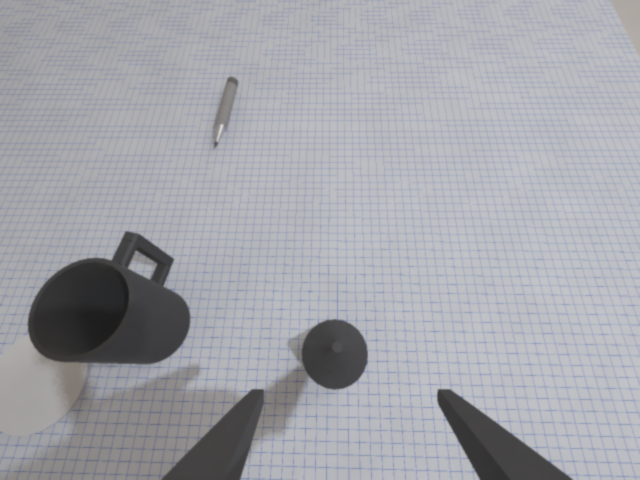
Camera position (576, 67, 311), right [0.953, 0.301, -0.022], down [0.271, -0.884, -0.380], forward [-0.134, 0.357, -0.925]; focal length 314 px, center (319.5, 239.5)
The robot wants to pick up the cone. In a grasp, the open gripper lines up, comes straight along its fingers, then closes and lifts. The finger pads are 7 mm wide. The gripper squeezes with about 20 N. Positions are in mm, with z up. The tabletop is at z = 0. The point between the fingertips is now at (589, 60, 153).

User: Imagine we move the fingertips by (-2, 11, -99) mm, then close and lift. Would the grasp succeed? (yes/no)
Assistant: no

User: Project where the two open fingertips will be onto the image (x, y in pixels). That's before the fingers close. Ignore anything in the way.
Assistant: (290, 369) and (394, 368)

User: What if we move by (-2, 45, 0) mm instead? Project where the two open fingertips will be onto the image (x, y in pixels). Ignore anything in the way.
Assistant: (292, 298) and (448, 297)

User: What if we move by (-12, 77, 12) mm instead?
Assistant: (293, 229) and (447, 227)
